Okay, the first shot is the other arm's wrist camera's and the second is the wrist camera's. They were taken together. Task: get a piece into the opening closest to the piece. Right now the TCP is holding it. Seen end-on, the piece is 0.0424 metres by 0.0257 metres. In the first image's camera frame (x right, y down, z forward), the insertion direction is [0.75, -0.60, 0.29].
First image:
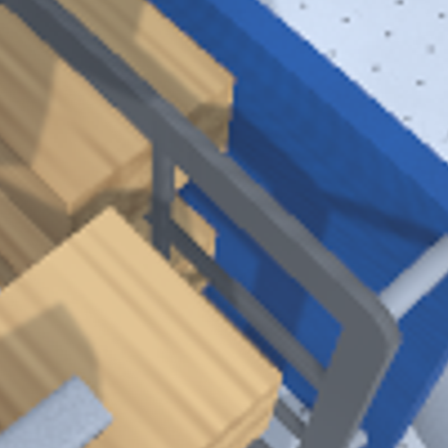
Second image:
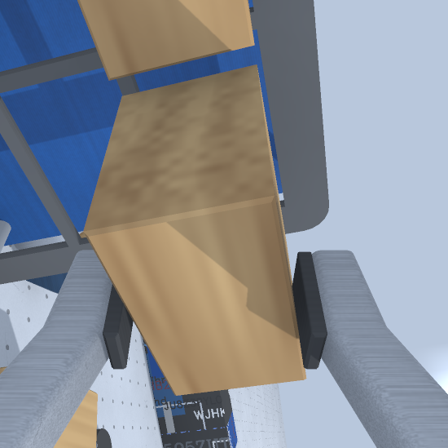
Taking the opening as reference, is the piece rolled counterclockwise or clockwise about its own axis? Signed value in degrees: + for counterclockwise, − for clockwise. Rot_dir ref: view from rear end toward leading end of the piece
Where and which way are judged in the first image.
0
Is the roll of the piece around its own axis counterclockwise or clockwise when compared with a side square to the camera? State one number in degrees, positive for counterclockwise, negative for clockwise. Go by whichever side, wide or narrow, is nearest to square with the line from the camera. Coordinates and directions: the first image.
17
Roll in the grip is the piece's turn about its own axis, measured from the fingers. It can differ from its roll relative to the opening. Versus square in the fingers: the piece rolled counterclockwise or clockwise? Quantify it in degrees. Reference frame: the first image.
13 deg counterclockwise
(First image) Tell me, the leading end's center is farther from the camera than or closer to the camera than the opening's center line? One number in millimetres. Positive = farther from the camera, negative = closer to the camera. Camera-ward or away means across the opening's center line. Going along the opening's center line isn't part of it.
0.1
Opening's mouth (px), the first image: [245, 272]
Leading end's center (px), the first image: [193, 317]
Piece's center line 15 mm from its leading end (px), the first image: [130, 370]
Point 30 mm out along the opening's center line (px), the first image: [119, 377]
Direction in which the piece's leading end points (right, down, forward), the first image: [0.75, -0.60, 0.29]
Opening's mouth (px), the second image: [214, 142]
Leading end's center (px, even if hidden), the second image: [214, 175]
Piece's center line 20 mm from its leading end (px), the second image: [213, 236]
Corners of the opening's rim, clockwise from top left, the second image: [125, 61], [256, 29], [285, 206], [184, 225]
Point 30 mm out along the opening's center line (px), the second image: [214, 225]
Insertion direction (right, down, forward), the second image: [0.00, -0.73, 0.68]
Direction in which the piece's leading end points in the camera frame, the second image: [0.00, -0.73, 0.68]
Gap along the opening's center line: 12.9 mm
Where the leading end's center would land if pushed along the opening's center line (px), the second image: [214, 144]
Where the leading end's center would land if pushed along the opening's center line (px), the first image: [246, 274]
